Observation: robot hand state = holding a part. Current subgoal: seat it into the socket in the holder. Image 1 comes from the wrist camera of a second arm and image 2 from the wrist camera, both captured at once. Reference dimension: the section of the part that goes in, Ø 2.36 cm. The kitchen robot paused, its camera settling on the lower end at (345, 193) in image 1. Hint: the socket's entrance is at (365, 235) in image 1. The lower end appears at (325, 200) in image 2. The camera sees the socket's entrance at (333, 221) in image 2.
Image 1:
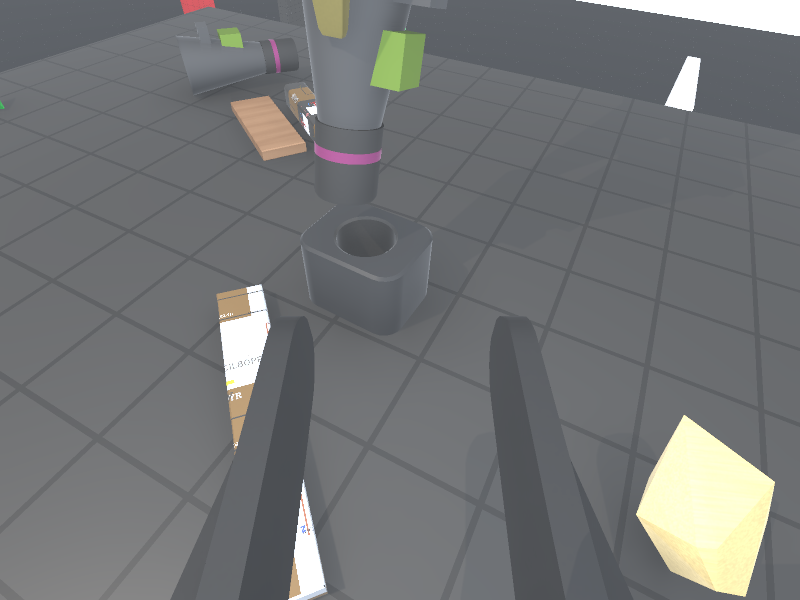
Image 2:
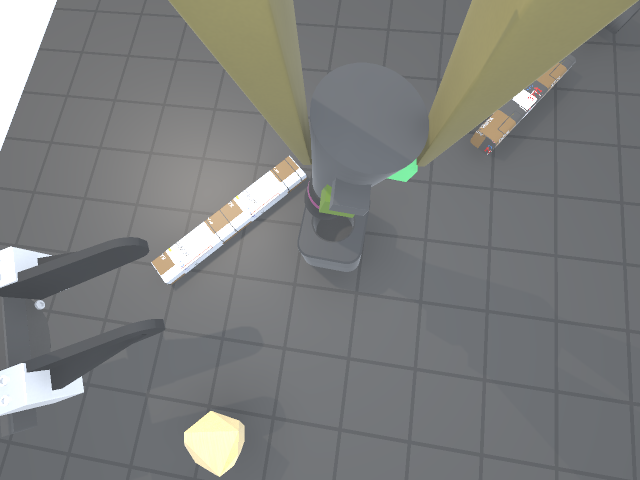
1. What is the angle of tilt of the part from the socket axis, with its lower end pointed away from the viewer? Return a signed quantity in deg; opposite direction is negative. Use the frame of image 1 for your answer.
-12
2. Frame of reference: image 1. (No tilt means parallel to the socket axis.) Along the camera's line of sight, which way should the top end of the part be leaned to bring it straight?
Toward the camera
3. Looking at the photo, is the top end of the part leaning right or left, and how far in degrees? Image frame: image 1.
Right, 6°
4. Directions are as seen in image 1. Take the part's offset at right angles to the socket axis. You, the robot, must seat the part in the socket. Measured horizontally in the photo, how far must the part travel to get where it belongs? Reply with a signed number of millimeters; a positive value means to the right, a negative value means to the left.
+7.1 mm
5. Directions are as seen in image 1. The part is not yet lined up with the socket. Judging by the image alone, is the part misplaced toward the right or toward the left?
Toward the left
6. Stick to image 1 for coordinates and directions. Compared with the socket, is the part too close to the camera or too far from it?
Too close
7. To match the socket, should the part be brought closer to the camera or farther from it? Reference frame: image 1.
Farther
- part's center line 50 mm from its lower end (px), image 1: (354, 42)
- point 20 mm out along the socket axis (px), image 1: (364, 194)
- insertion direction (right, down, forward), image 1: [-0.03, 0.68, 0.73]
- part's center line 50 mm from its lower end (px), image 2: (346, 162)
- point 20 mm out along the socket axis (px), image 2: (332, 211)
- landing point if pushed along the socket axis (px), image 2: (326, 212)
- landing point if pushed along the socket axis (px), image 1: (348, 237)
